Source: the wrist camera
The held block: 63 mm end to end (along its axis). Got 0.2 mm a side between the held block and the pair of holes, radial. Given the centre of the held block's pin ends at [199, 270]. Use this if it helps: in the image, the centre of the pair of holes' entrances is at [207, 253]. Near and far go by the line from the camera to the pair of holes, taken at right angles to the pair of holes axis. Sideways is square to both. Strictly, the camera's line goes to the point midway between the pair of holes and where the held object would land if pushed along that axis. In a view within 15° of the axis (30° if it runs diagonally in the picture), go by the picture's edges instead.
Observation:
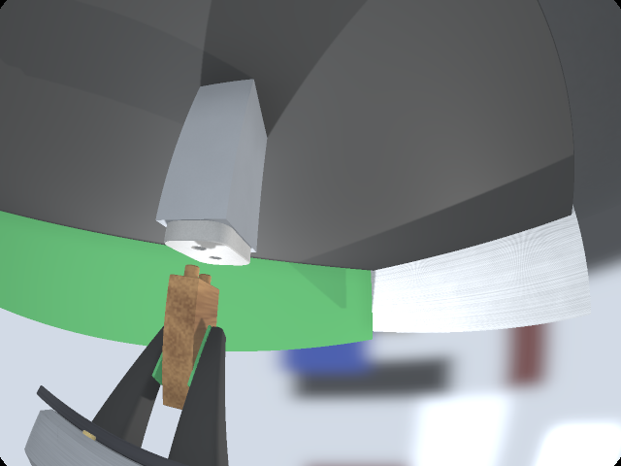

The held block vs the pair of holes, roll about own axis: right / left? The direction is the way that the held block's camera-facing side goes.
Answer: right
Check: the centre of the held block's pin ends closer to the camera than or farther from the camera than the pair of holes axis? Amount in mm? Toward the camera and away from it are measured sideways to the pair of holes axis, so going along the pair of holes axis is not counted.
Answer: Unclear from this view: somewhere between 7 mm closer and 5 mm farther. I'd look again from closer, or from another side.
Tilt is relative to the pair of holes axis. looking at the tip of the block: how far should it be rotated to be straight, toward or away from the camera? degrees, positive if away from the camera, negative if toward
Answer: -2°
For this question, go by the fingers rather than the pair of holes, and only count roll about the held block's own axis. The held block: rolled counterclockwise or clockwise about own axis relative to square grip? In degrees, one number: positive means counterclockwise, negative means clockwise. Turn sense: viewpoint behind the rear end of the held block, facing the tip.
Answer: -9
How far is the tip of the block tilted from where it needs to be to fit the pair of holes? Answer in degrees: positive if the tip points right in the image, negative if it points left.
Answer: +3°
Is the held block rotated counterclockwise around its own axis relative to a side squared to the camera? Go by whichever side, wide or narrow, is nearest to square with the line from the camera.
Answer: yes
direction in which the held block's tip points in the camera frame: [0.03, -0.94, 0.35]
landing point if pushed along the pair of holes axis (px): [201, 251]
